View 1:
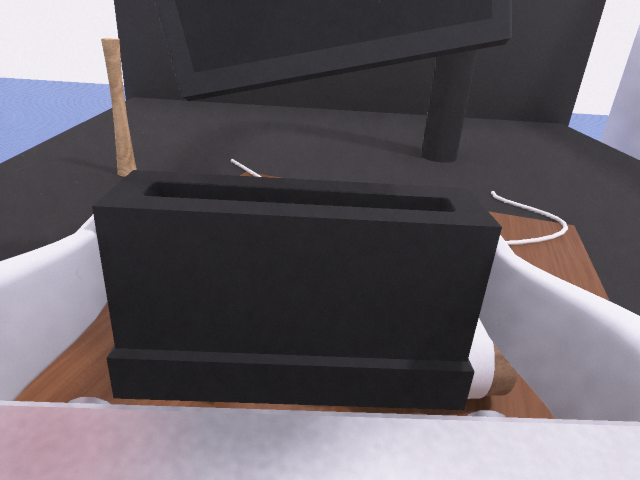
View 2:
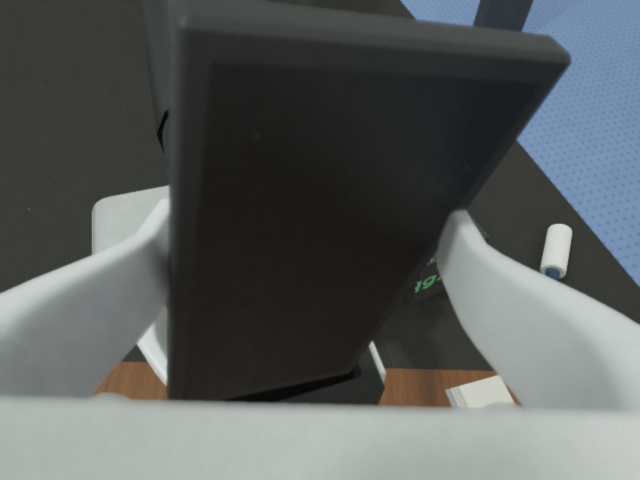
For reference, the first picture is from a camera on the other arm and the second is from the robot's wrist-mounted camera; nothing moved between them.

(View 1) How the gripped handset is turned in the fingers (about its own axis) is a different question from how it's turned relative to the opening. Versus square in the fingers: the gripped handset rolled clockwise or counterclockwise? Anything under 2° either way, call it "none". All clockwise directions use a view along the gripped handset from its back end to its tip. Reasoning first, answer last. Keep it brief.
Across its tip, its midline runs from (191, 99) to (499, 43)
Square in the fingers, that would run from (208, 91) to (511, 47)
So it's rolled about 19° counterclockwise
Final answer: counterclockwise
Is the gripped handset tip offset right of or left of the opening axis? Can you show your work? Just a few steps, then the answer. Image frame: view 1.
Tip at (343, 71), opening at (302, 196)
Gap along the axis ≈ 25.0 mm
Pushed straight in, it lands at (333, 191)
Its miss has a component of 31.1 px right
Scale that way ≈ 4.61 px/mm
Offset = 31.1 / 4.61 = 6.7 mm
Final answer: right
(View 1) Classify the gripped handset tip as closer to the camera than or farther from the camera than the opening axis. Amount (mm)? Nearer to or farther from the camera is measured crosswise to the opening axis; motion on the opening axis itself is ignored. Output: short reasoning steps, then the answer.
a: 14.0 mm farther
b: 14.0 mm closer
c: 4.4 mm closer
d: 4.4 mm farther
View 1: tip at (343, 71), opening at (302, 196)
View 2: tip at (264, 380), opening at (282, 388)
Let g be the gap along the axis, d the offset away from view 1's camera, and s the offset to the right in view 1
s ≈ 6.8 mm
In view 1 it looks 24.9 mm out along the axis: 0.94 g + 0.35 d - 0.01 s = 24.9
In view 2 it looks 3.3 mm out along the axis: 0.33 g - 0.94 d - 0.11 s = 3.3
Solving: g = 24.9 mm, d = 4.4 mm
Final answer: d
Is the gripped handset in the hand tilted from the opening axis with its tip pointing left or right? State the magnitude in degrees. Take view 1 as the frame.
right, 13°
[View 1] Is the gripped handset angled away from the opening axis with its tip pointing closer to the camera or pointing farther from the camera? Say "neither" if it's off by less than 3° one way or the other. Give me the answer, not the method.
neither
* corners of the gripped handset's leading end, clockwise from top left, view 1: (188, 101), (194, 96), (494, 43), (505, 44)
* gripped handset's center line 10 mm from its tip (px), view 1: (335, 16)
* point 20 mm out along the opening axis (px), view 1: (306, 99)
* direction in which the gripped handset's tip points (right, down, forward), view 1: [0.17, 0.89, 0.43]
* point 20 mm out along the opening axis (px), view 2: (281, 369)
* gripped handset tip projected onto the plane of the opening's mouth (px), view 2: (268, 403)
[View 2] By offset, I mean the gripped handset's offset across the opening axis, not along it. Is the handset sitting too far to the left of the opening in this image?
Yes
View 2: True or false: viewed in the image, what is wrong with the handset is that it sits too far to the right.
False
